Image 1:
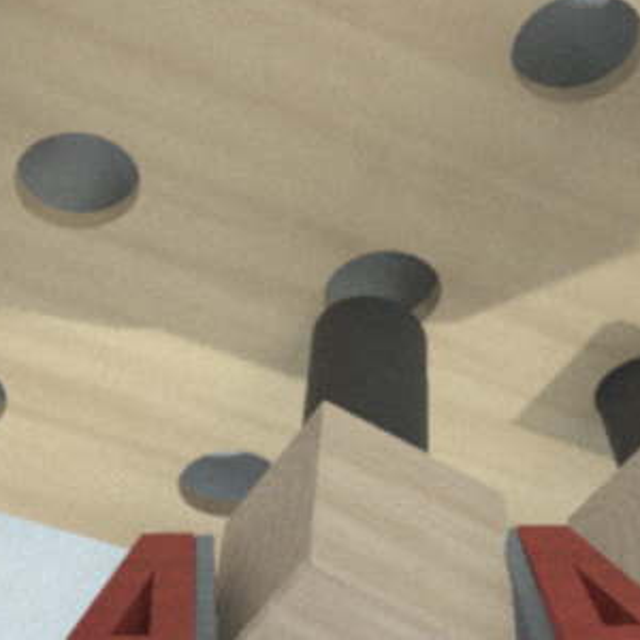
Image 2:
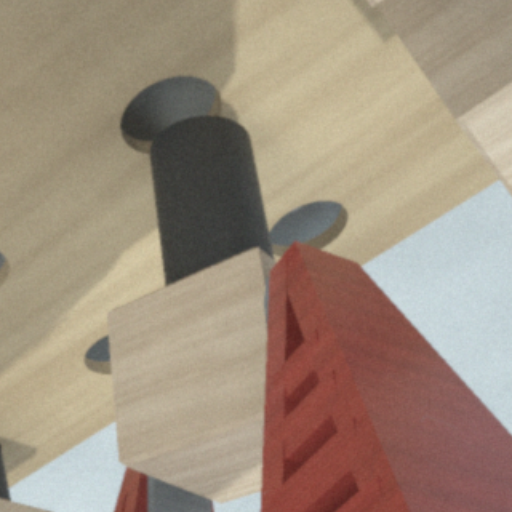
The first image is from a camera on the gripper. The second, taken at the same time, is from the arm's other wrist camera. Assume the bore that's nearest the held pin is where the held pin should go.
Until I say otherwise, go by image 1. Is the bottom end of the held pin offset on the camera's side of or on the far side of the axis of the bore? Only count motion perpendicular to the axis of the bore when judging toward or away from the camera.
far side
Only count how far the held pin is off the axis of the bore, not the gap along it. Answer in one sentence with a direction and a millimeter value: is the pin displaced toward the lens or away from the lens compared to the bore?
It is displaced 3.7 mm away from the lens.
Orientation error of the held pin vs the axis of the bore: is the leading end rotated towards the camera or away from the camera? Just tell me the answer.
away
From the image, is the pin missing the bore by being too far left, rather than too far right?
Yes
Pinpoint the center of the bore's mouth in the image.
(382, 294)
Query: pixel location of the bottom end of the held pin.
(369, 342)
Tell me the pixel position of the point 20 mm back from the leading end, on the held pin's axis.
(362, 477)
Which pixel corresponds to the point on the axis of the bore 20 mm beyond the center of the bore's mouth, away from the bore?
(408, 440)
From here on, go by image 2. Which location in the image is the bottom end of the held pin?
(200, 149)
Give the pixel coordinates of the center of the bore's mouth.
(171, 117)
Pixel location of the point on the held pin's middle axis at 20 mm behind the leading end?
(221, 283)
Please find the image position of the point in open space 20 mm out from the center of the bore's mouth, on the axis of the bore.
(221, 235)
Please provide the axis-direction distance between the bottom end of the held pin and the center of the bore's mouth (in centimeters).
0.34
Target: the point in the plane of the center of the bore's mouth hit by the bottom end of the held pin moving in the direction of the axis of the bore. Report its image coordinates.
(192, 131)
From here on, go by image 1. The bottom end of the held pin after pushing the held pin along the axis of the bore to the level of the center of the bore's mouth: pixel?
(365, 319)
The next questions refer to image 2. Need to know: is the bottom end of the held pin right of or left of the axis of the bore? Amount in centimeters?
0.17 cm right
